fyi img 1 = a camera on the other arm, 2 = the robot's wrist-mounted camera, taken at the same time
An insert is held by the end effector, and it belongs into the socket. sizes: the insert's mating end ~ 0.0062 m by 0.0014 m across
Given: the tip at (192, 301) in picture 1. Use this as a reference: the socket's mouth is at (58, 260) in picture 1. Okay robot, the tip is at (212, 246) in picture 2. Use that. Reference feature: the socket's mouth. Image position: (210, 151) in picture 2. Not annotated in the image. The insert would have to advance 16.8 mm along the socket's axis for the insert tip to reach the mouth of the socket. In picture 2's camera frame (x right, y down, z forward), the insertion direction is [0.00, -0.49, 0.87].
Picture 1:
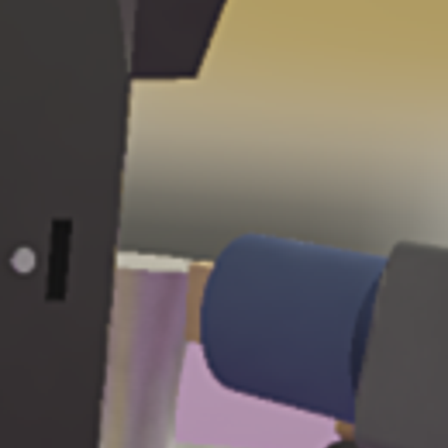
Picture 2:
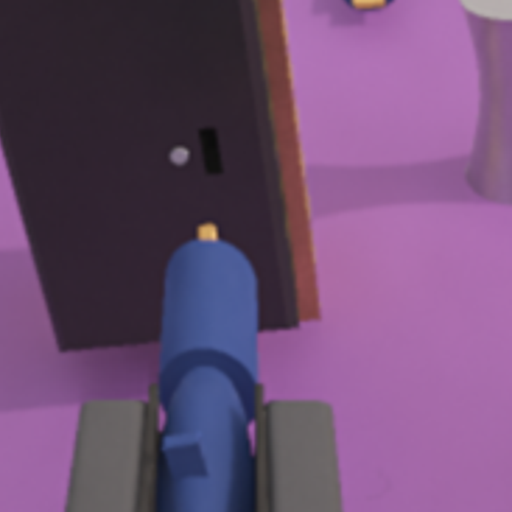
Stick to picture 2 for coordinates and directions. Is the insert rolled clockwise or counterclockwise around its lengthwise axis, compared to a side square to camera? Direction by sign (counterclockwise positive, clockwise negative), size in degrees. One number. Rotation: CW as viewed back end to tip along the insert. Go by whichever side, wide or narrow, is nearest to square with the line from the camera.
12

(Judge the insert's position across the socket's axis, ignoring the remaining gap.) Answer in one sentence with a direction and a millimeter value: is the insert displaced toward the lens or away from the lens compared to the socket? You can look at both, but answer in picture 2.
It is displaced 0.9 mm away from the lens.

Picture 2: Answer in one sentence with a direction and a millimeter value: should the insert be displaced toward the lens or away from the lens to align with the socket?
It should be displaced 0.9 mm toward the lens.
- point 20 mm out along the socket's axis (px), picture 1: (218, 295)
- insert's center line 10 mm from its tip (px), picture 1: (282, 321)
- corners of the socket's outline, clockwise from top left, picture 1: (52, 218), (72, 218), (65, 301), (45, 301)
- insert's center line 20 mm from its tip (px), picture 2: (208, 384)
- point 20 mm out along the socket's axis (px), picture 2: (207, 259)
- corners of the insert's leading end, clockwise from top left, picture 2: (200, 225), (212, 223), (223, 267), (211, 268)
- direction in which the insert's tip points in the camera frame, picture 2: [0.00, -0.49, 0.87]
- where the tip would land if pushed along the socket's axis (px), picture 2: (214, 157)
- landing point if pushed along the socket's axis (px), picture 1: (60, 270)

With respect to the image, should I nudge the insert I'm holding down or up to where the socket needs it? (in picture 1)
up
